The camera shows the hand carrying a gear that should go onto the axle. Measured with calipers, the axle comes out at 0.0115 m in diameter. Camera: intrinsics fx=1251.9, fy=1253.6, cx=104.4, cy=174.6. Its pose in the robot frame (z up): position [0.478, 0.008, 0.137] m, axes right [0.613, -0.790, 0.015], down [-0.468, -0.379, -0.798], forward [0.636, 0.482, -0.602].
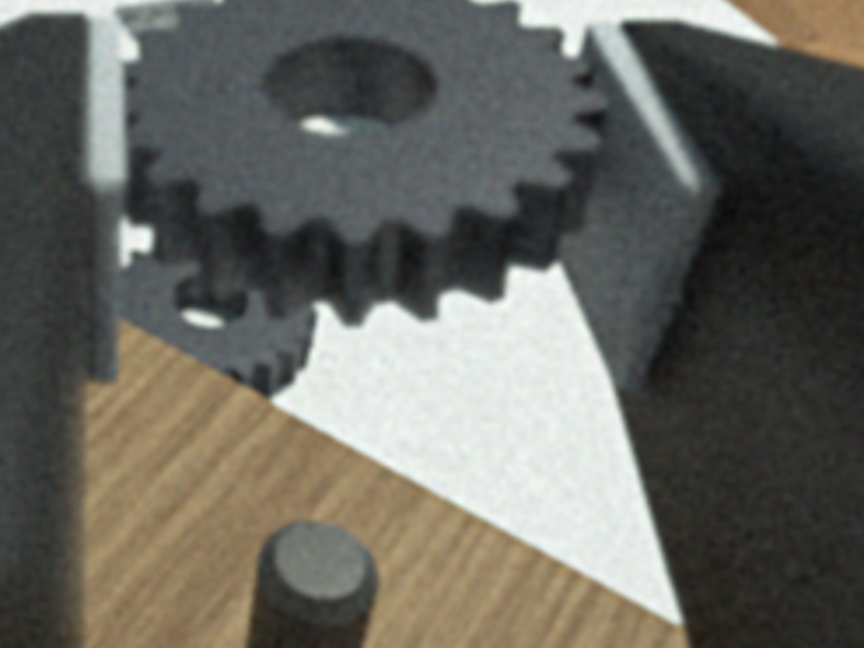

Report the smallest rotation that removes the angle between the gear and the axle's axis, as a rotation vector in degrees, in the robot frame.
[4, 4, 0]

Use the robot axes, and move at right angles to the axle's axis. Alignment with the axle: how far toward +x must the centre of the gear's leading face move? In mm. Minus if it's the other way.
1.8

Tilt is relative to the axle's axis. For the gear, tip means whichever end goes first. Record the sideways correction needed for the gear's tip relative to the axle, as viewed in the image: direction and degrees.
Left, 5.5°

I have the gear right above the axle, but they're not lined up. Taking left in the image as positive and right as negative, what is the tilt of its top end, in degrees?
5.5°

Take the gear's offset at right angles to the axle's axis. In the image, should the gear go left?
No

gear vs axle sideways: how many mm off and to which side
3.5 mm, left

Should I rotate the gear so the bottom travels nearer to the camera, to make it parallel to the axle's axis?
yes

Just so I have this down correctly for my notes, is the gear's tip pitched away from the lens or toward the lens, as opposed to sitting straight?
Away
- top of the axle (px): [319, 559]
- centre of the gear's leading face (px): [345, 165]
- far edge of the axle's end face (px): [325, 524]
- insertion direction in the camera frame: [-0.02, 0.80, 0.60]
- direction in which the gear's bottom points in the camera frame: [0.09, 0.79, 0.61]
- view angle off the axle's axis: 37.2°
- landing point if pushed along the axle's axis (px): [282, 555]
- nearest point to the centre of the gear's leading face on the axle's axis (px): [395, 169]
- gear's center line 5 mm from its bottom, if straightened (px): [354, 106]
